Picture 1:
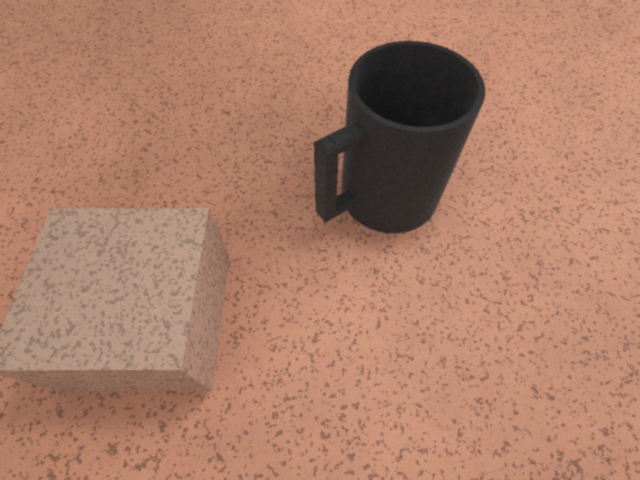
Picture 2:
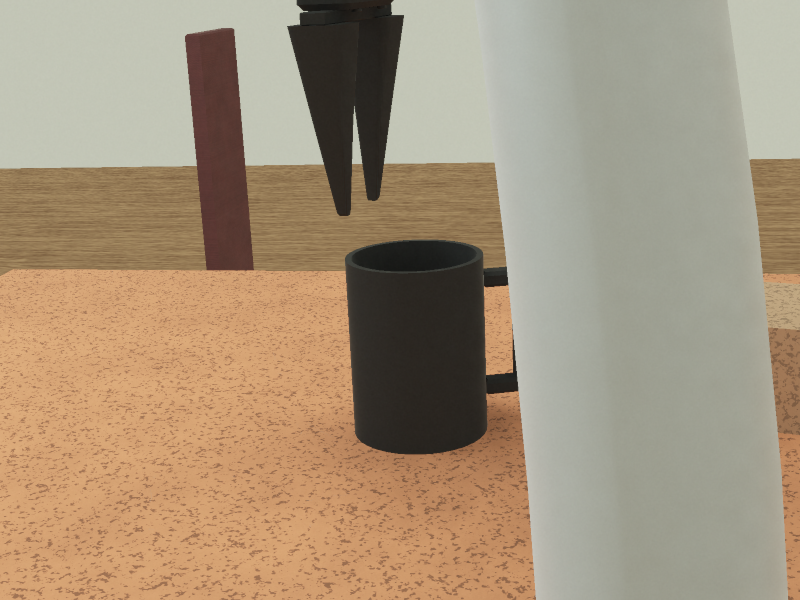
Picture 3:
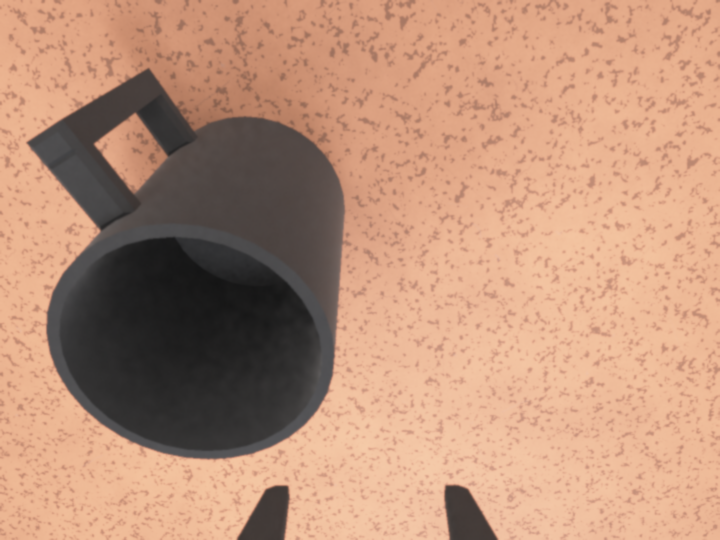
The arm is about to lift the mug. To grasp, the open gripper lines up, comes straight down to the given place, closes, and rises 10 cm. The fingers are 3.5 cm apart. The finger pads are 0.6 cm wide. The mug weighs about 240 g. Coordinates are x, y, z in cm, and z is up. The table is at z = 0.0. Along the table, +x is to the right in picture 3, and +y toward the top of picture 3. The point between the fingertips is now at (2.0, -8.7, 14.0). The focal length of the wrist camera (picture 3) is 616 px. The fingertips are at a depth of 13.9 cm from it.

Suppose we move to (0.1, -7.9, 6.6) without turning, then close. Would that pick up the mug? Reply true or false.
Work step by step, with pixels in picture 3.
Open fingertips: (254, 295) and (361, 294)
Their height above the table: 6.6 cm
Way in: clear.
The fingers overlap it by 3.7 cm from their tips.
Width at the pads: 0.4 cm
Once gripped, the pads press on it head-on.
Weight: about 240 g
Center of mass: (222, 243), 4.0 cm horizontally from the middle of where it's gripped
The pads can hold that.
Answer: true

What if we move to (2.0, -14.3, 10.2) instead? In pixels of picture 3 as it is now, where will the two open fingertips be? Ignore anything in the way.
(311, 521) and (419, 521)

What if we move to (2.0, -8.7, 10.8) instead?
(301, 400) and (430, 399)
